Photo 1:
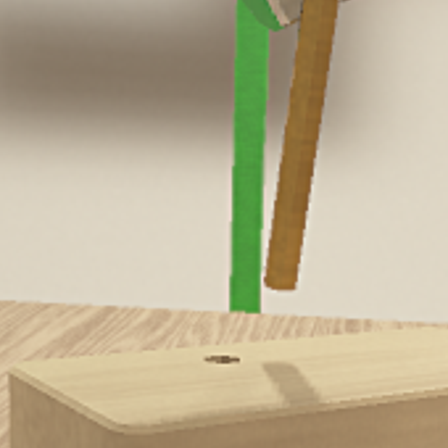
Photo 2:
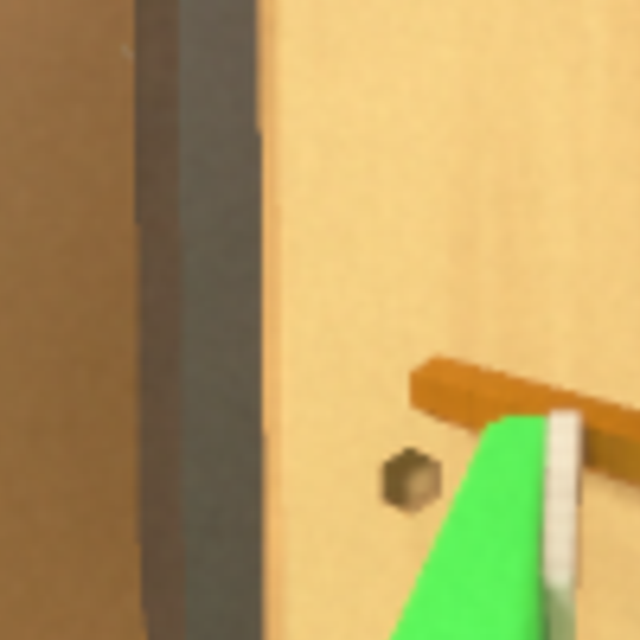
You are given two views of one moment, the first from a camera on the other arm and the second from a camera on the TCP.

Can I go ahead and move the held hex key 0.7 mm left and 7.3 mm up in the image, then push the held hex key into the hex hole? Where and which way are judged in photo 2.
Not yet. That move goes the wrong way. Tilt the held hex key's tail end 11° left, pivoting on its tip. Move the held hex key 0.7 mm left and 7.3 mm down in the image. Then slide it straight in.
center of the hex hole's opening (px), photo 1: (221, 359)
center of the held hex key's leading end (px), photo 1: (279, 286)
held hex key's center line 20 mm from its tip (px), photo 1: (303, 119)
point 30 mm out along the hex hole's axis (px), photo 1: (227, 98)
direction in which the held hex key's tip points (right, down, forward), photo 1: [-0.16, 0.91, 0.38]
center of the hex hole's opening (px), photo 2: (410, 481)
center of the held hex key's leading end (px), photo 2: (435, 387)
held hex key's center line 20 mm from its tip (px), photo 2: (540, 419)
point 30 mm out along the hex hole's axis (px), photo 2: (469, 549)
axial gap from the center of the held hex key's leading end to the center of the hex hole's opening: 8.5 mm
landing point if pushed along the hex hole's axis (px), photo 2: (420, 374)
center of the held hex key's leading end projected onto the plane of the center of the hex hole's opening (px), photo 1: (277, 355)
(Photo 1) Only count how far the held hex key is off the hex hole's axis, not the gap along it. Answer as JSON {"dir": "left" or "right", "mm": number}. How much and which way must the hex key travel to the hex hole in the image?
{"dir": "left", "mm": 6.6}
